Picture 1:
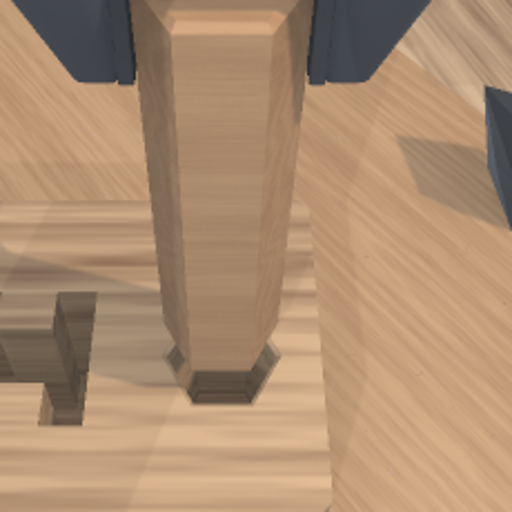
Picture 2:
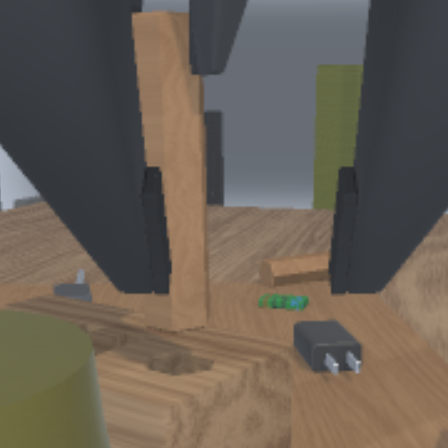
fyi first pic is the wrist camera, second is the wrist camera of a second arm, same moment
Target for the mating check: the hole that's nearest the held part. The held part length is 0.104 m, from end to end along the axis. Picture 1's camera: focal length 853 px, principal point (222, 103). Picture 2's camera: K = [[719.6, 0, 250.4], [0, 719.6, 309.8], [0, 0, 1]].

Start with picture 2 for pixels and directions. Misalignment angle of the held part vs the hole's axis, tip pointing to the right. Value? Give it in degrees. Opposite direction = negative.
1
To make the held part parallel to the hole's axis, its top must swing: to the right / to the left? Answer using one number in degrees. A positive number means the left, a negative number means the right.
-1
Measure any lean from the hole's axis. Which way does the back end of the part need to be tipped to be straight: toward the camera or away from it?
The back end needs to be tipped away from the camera.
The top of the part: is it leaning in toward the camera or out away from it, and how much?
In toward the camera, 2 degrees
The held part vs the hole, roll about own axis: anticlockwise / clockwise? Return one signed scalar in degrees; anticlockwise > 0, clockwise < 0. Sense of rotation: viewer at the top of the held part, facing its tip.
0
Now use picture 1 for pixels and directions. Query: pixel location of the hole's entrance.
(221, 355)
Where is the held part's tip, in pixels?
(220, 325)
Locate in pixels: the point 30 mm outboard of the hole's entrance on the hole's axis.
(221, 290)
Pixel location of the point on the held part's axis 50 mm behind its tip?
(221, 200)
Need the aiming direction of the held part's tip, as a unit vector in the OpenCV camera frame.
[0.00, 0.65, 0.76]
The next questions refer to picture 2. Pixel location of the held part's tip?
(178, 323)
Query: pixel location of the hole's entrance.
(180, 362)
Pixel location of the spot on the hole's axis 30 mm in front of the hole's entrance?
(178, 283)
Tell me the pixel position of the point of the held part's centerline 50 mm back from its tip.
(172, 184)
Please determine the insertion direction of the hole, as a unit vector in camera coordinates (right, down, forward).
[-0.01, 0.96, 0.26]
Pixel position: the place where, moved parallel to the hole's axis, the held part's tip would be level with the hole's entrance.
(179, 362)
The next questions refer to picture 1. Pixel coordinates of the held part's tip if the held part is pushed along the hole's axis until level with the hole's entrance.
(221, 356)
